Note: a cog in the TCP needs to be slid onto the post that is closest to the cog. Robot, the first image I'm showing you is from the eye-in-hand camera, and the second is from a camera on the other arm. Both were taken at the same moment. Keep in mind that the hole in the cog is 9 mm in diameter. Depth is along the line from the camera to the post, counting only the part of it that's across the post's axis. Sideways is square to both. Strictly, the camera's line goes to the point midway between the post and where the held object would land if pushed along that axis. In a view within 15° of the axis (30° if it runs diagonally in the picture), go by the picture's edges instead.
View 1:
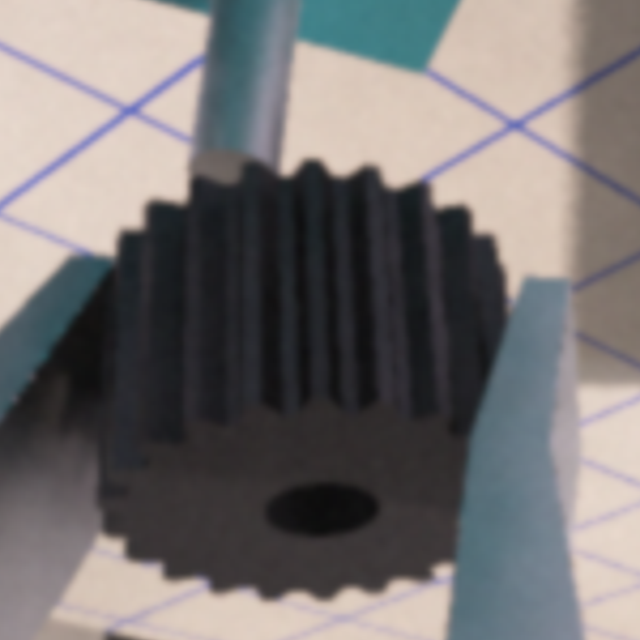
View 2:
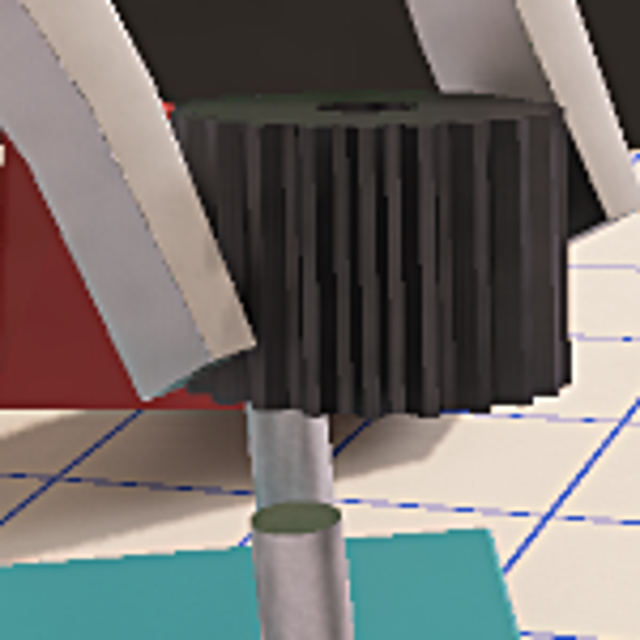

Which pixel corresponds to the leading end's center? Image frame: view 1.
[314, 283]
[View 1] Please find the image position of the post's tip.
[233, 175]
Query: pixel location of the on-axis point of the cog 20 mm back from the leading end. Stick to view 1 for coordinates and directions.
[321, 476]
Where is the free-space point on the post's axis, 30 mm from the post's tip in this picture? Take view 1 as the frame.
[193, 476]
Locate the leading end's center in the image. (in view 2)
[371, 379]
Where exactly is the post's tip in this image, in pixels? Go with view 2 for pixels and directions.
[295, 517]
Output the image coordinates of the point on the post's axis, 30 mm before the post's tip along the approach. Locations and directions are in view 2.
[259, 176]
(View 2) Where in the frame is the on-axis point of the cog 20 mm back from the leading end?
[366, 144]
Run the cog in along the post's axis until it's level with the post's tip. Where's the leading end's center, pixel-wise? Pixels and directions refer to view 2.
[383, 500]
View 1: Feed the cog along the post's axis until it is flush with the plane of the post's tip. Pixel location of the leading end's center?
[325, 182]
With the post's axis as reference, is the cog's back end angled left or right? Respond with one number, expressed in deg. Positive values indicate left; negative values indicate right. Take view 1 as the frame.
-6
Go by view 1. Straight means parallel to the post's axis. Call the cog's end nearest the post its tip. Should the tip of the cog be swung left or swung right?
It should be swung right.
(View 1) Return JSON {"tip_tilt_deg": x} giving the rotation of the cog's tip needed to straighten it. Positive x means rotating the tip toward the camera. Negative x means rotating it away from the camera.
{"tip_tilt_deg": 7}
